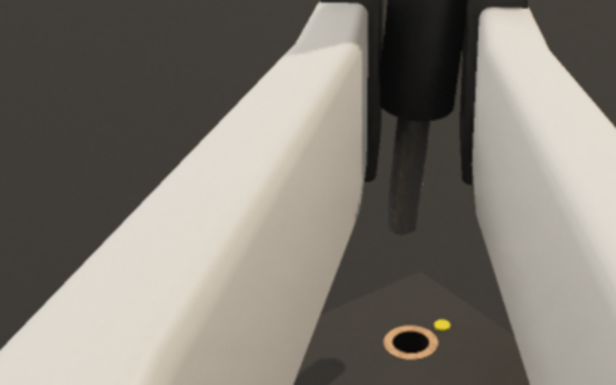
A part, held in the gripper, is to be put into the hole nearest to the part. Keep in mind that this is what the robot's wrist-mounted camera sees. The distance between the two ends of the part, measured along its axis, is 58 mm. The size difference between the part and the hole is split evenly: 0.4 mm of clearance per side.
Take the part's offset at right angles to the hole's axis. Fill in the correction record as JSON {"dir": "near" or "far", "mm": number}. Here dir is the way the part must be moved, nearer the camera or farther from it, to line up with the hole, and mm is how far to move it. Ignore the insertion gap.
{"dir": "near", "mm": 4.2}
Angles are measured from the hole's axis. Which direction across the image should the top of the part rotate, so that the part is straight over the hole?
Left
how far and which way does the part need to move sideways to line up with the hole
1.6 mm right
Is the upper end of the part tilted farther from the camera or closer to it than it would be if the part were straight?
closer
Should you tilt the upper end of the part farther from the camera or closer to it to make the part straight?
farther
